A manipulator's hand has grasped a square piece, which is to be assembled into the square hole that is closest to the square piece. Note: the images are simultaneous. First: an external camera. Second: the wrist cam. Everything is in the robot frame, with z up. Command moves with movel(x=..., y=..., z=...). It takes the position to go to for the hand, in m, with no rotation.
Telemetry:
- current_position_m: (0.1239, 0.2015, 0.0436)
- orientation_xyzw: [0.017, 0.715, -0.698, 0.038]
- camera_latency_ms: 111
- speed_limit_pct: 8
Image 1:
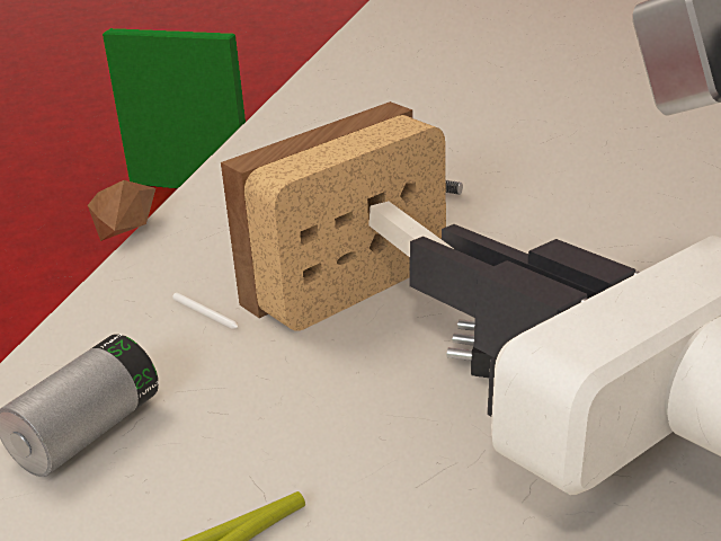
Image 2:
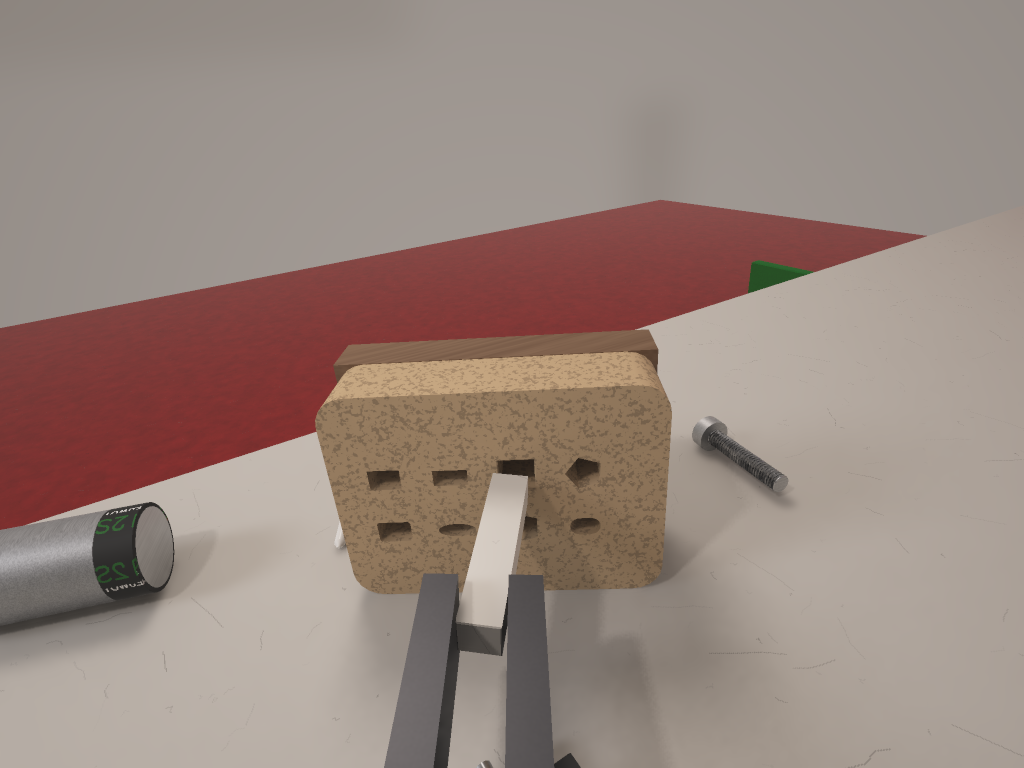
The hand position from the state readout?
(0.1239, 0.2015, 0.0436)
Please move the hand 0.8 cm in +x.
movel(x=0.1319, y=0.2015, z=0.0436)
